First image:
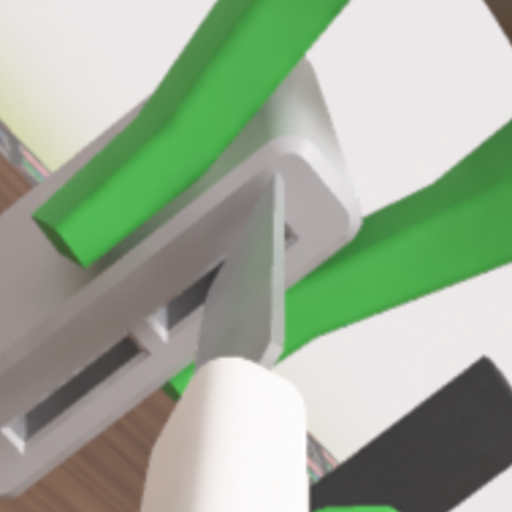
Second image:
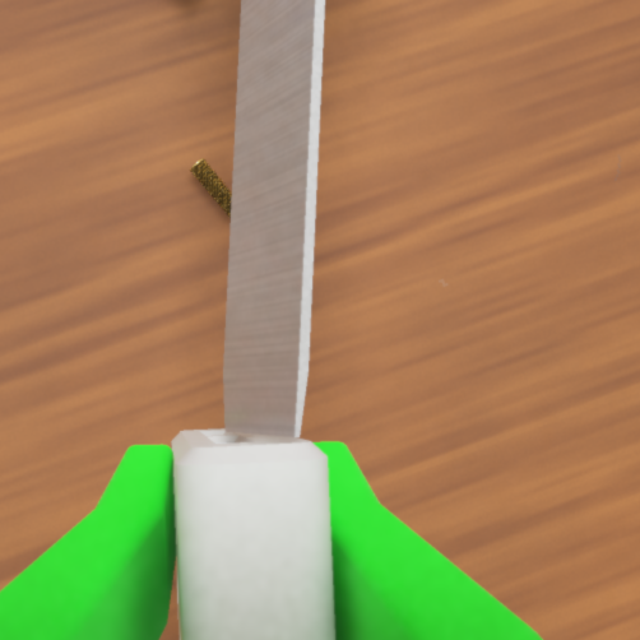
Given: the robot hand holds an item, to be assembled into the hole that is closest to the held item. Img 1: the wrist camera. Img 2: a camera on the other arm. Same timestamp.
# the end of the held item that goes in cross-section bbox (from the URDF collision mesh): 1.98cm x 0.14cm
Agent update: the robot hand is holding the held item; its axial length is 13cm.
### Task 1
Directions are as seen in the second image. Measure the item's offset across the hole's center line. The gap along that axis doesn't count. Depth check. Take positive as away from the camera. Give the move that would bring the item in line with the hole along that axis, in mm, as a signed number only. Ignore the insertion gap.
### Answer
+6.4
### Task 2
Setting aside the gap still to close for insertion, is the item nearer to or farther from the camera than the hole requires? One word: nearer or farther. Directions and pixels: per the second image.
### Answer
nearer
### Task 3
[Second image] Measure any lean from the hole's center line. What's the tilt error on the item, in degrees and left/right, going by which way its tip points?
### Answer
5° left
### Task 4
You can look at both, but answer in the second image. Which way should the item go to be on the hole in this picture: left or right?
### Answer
left
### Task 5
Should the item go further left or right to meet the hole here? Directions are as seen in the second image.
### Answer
left
